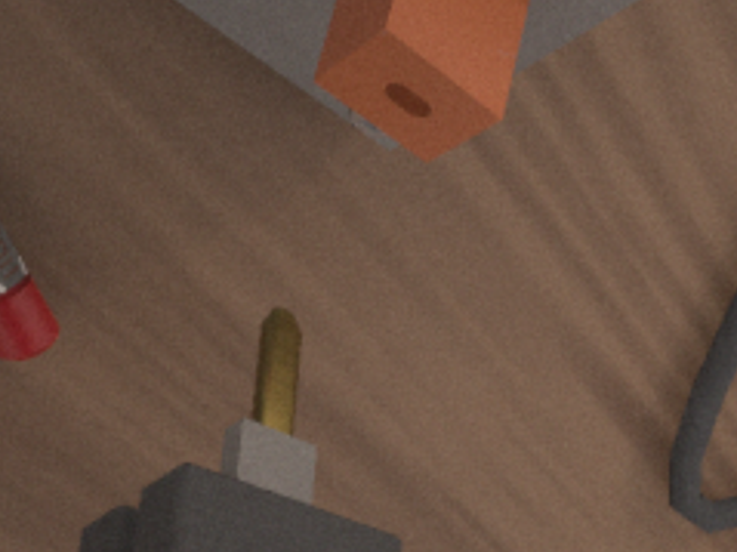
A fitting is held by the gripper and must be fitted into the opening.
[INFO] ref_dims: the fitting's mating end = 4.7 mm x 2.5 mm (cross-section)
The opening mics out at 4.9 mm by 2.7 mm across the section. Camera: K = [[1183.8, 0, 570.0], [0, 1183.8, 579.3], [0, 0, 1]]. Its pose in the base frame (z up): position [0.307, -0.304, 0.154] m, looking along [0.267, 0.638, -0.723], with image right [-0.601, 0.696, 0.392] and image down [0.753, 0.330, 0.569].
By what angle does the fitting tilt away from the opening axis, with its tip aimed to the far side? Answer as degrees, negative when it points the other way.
7

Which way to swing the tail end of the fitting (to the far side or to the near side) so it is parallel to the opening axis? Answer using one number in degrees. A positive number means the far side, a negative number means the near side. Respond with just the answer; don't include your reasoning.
7

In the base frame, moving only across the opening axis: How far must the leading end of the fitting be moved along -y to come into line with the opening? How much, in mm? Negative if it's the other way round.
6

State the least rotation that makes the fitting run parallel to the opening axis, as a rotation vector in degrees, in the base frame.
[3, 10, -3]

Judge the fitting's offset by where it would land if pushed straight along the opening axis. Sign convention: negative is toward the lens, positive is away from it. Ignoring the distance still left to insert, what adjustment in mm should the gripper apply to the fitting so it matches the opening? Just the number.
-25

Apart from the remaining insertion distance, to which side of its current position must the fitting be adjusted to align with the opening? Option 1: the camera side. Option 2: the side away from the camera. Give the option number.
1

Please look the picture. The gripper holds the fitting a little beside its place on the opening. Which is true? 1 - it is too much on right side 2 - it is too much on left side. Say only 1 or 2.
2

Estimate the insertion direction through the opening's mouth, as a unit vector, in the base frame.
[-0.73, 0.00, -0.68]

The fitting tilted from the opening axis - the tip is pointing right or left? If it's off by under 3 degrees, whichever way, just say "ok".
Left
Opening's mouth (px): x=407, y=100
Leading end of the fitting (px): x=283, y=312
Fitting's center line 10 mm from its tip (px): x=275, y=393
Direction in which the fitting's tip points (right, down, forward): [-0.01, -0.93, 0.37]
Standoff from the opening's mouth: 12 mm
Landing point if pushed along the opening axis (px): x=309, y=219
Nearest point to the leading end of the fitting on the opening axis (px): x=379, y=208
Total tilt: 11 degrees
